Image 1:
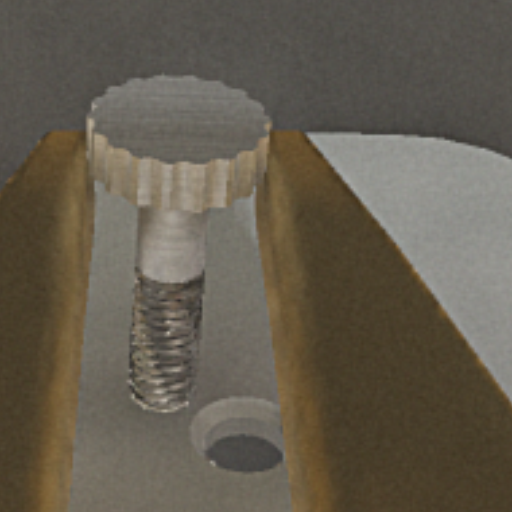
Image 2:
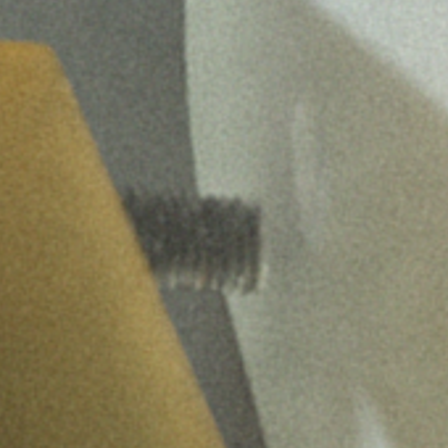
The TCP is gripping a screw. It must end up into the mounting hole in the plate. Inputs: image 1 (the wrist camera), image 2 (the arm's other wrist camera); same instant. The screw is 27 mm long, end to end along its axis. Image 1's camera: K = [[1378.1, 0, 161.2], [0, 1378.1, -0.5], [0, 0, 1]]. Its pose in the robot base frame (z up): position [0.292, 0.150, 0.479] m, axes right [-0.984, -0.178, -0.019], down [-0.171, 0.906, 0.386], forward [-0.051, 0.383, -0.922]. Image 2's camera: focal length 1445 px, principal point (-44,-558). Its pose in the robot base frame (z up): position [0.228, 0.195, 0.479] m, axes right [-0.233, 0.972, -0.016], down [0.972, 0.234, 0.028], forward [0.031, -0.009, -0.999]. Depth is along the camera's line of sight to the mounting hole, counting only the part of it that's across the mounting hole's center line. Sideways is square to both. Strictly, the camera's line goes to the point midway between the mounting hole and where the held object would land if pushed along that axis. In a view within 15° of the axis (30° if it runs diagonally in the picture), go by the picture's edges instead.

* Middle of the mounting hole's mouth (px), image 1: (245,433)
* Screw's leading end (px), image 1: (162,391)
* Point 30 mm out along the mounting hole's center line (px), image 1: (254,123)
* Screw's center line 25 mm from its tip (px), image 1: (177,142)
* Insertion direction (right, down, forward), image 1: [0.00, 0.92, 0.39]
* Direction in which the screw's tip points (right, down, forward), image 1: [-0.05, 0.91, 0.41]
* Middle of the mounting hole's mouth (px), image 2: (310,163)
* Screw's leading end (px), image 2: (258,247)
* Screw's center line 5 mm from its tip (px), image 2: (186,239)
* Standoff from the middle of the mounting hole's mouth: 2.5 mm
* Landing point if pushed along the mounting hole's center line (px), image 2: (295,249)
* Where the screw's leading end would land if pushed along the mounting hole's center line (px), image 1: (162,414)

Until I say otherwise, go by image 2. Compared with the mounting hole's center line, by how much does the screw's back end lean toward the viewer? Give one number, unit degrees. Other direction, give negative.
3

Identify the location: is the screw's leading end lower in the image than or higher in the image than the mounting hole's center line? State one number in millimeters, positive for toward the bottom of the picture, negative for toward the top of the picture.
5.2

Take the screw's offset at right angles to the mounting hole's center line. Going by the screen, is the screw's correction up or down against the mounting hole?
The correction is up on the screen.

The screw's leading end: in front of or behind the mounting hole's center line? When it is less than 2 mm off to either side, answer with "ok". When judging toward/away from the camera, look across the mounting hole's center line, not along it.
Behind

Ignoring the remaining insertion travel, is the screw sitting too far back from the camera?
Yes.
